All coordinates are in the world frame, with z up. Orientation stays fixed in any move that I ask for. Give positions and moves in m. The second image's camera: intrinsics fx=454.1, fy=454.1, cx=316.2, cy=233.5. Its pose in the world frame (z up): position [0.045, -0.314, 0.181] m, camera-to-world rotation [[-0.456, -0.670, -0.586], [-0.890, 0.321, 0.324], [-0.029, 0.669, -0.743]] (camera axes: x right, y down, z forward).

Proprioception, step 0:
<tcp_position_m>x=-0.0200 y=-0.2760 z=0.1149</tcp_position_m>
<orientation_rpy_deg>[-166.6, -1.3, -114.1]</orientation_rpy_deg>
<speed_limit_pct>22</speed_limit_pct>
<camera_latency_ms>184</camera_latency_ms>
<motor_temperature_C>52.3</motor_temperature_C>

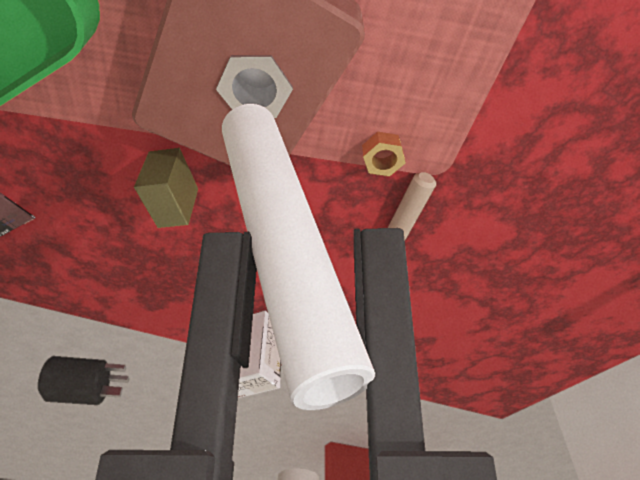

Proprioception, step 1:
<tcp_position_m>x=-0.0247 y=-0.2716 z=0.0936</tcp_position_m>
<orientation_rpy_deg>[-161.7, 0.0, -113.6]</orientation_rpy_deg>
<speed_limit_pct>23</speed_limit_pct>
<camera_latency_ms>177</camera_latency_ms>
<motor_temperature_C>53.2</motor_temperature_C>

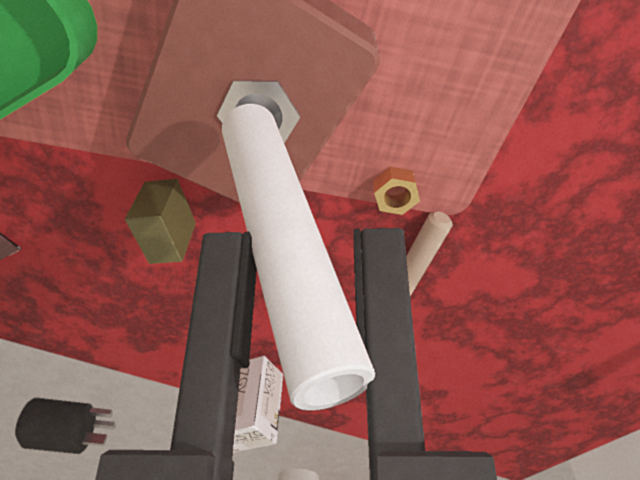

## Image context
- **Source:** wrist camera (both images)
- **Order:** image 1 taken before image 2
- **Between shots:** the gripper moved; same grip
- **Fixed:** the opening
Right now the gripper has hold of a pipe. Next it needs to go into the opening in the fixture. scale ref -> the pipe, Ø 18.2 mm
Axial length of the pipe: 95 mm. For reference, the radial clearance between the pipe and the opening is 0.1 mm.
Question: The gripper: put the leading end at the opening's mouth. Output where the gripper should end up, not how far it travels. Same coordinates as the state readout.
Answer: x=-0.0302 y=-0.2692 z=0.0741
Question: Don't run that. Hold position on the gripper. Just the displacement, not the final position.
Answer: x=0.0000 y=0.0000 z=0.0000
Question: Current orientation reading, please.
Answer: [-161.7, 0.0, -113.6]
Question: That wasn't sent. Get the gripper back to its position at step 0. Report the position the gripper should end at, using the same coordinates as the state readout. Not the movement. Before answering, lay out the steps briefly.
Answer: Now at x=-0.0247 y=-0.2716 z=0.0936
Move by x=0.0047 y=-0.0044 z=0.0213
x: -0.0247 + 0.0047 = -0.0200
y: -0.2716 - 0.0044 = -0.2760
z: 0.0936 + 0.0213 = 0.1149
Answer: x=-0.0200 y=-0.2760 z=0.1149
